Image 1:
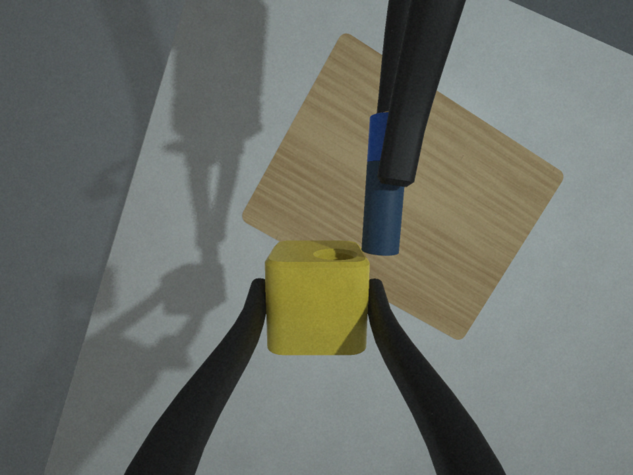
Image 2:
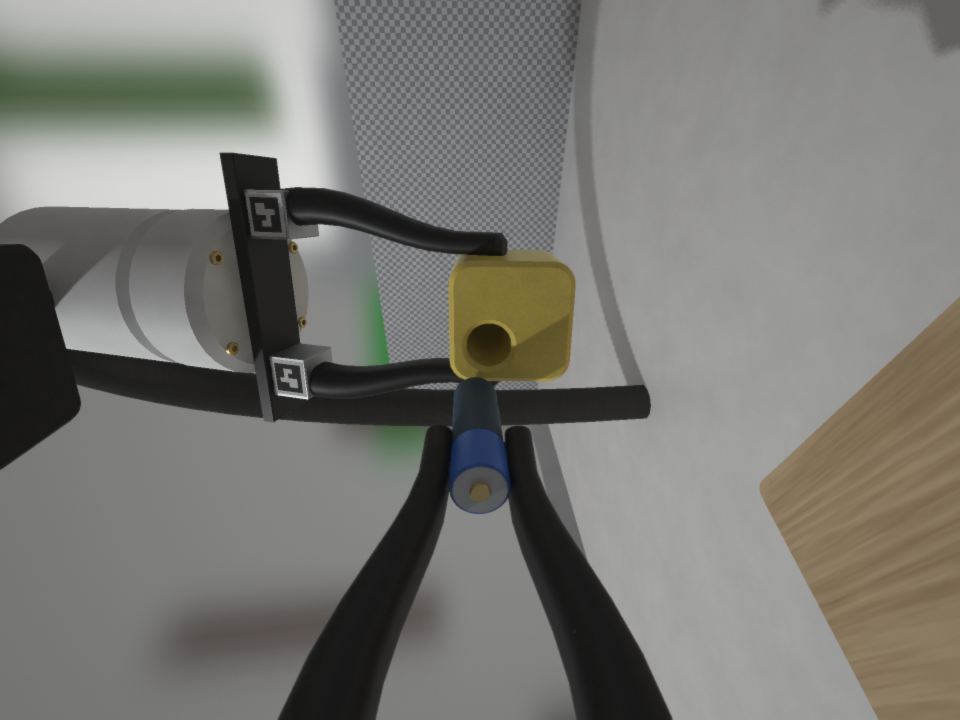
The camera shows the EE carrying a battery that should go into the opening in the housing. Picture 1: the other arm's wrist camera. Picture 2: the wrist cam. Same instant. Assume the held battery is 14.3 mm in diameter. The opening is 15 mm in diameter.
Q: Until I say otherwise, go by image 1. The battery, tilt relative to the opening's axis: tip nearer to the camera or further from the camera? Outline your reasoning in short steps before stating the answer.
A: If it were straight, the battery would be seen about 76° from end-on
It's seen about 78° from end-on
Its tail end leans 78 - 76 = 2° further from the camera, so its tip points nearer to the camera
=> nearer
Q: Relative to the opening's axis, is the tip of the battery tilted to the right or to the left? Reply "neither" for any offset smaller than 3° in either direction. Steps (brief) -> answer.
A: Tip at (379, 252)
20 mm back along its center line: (383, 200)
If it were straight, that would be at (382, 200)
The difference has a component of 1.5 px to the right
At about 2.71 px/mm, that's 1.5 / 2.71 = 0.6 mm
Its tail end leans asin(0.6 / 20) = 2° that way, so its tip points to the left
=> neither
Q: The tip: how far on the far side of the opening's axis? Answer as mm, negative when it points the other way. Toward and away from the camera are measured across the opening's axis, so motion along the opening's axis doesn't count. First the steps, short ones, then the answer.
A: Image 1: tip at (379, 252), opening at (335, 254)
Image 2: tip at (475, 396), opening at (489, 346)
Let g be the gap along the axis, d the offset away from image 1's camera, and s the offset to the right in image 1
s ≈ 17.3 mm
In image 1 it looks 1.1 mm out along the axis: 0.97 g + 0.25 d - 0.02 s = 1.1
In image 2 it looks -5.6 mm across the axis (right is positive): 0.98 d - 0.21 s = -5.6
Solving: g = 2.0 mm, d = -2.0 mm
=> -2.0
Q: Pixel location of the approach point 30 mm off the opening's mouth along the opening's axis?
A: (337, 178)
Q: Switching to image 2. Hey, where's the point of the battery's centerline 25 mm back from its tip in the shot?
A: (477, 434)
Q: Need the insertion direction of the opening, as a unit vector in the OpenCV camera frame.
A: [-0.02, -0.33, 0.94]
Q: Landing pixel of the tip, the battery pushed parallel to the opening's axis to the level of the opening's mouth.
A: (475, 393)
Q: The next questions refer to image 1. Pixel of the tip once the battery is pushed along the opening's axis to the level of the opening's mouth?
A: (379, 257)
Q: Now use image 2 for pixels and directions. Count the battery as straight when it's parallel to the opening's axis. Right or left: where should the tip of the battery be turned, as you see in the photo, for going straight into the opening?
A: right
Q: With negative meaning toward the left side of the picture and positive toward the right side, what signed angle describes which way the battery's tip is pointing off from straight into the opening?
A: -2°
